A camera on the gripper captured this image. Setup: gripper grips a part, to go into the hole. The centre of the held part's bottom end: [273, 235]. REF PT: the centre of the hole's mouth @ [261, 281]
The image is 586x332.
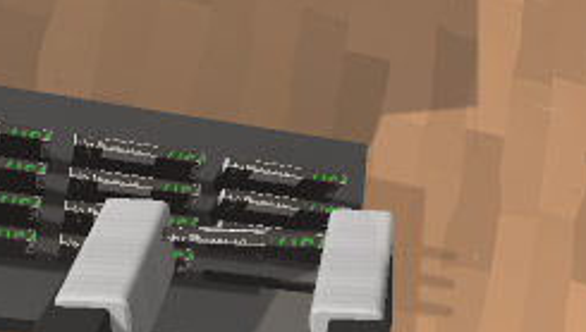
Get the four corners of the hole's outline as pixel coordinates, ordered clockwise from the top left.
[202, 269], [318, 283], [317, 294], [201, 280]

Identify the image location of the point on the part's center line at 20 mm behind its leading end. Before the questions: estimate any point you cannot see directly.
[256, 236]

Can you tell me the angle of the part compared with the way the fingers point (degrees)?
32°

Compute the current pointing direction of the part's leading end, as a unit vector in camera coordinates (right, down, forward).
[-0.04, 0.00, 1.00]

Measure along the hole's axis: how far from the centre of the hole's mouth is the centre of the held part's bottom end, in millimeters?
Unclear from nearly end-on: roughly 27 to 54 mm. A look from the side would settle it.

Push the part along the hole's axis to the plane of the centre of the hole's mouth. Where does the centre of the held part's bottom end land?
[233, 277]

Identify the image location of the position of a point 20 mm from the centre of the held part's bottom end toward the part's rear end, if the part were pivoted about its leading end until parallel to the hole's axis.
[296, 210]

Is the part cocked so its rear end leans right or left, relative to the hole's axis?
left

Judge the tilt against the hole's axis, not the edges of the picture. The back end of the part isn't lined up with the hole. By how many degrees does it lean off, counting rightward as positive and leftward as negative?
-17°

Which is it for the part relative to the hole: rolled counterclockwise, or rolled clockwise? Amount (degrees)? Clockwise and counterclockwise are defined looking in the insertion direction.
counterclockwise, 3°

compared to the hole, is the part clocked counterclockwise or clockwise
counterclockwise

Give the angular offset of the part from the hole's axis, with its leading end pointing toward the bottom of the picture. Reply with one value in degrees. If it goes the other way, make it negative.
-13
